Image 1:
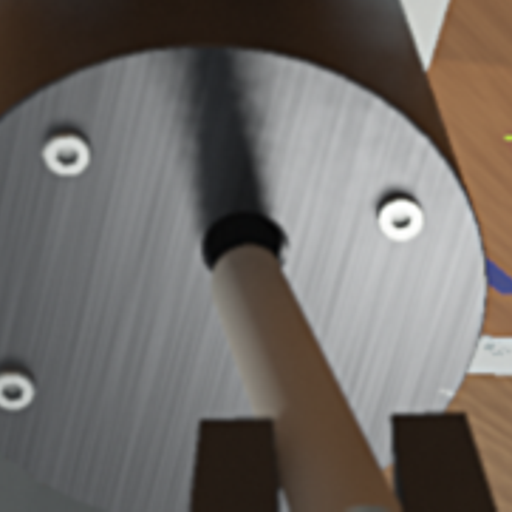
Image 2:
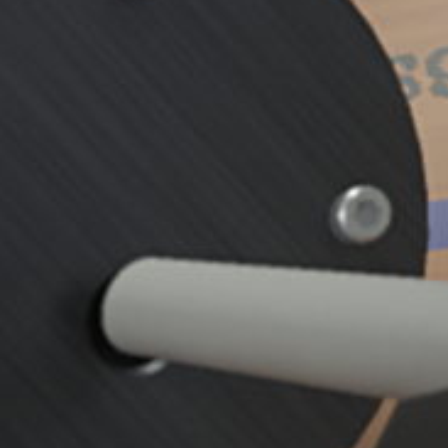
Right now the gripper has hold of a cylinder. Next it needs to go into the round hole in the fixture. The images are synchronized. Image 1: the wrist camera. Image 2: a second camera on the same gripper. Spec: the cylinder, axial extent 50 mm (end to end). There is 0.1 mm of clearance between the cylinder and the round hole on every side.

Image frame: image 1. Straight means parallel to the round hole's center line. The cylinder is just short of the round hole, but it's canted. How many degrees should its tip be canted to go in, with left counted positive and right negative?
-8°
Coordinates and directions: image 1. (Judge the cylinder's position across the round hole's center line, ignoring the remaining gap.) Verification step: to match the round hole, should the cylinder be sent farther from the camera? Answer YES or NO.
NO
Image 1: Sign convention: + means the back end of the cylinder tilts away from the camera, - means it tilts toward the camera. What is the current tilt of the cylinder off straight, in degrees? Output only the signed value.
-16
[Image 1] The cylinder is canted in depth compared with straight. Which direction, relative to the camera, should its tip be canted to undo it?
Toward the camera
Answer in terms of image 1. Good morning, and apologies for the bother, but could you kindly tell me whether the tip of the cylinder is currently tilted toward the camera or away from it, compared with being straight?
Away
